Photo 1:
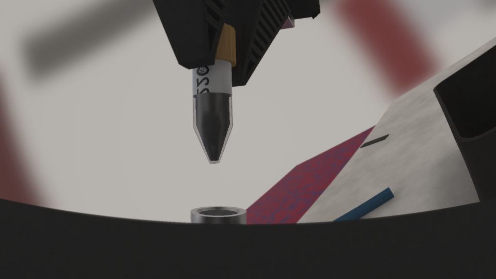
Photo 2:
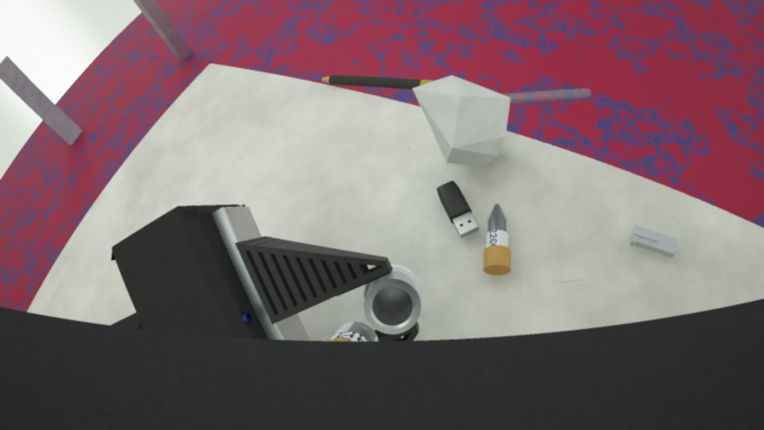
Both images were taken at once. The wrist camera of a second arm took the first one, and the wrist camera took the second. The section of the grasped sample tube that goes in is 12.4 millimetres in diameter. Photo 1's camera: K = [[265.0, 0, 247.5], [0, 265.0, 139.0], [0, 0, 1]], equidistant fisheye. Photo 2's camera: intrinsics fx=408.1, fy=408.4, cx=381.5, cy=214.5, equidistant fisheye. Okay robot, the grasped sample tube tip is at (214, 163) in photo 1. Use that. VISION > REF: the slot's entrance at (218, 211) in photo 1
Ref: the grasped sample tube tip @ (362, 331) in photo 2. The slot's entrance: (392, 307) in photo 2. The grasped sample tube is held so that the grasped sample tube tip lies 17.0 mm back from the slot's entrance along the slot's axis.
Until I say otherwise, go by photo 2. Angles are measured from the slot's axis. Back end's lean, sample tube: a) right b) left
b
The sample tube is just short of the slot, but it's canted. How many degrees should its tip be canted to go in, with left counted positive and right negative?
+5°
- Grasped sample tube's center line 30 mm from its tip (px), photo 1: (211, 68)
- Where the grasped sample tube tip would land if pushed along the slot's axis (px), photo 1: (214, 216)
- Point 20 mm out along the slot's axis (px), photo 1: (218, 154)
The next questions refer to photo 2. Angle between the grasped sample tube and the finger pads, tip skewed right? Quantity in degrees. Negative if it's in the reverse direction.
7
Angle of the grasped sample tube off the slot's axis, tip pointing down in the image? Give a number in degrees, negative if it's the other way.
0
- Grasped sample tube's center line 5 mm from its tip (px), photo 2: (360, 336)
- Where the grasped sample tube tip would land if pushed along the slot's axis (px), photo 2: (366, 317)
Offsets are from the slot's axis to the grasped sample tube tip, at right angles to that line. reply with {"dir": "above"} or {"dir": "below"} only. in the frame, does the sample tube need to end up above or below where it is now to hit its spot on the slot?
{"dir": "above"}
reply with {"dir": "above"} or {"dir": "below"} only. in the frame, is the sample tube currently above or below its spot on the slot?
{"dir": "below"}
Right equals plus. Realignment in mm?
9 mm
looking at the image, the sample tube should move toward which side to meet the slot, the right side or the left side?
the right side
